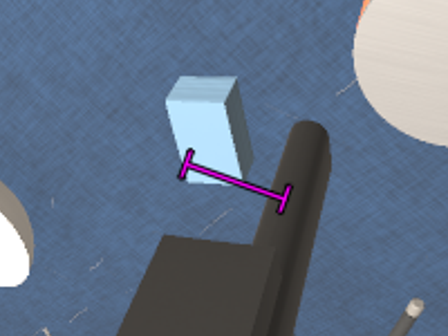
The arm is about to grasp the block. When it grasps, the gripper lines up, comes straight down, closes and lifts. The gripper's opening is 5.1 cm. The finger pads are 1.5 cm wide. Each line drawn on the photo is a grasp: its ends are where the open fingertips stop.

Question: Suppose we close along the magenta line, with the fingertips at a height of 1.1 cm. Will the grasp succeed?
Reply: No
